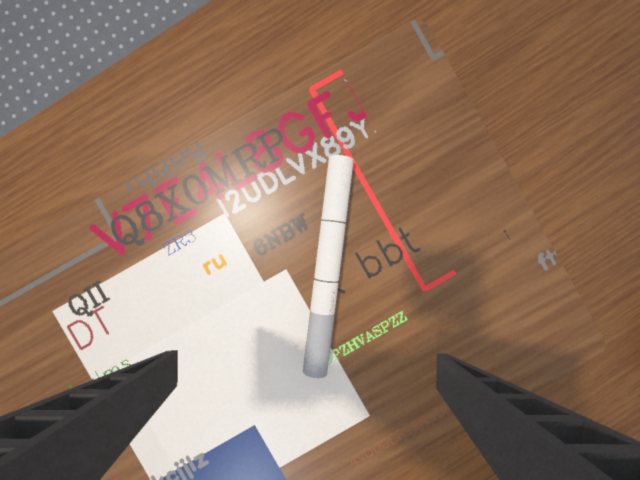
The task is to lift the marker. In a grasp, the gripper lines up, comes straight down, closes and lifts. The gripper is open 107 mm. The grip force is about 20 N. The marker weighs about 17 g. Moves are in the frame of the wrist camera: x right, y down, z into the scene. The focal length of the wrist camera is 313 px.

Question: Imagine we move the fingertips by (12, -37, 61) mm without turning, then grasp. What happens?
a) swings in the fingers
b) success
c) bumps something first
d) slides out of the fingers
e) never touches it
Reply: e

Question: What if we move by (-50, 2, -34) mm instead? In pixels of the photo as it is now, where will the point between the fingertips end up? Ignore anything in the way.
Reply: (139, 422)

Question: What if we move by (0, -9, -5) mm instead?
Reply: (307, 350)
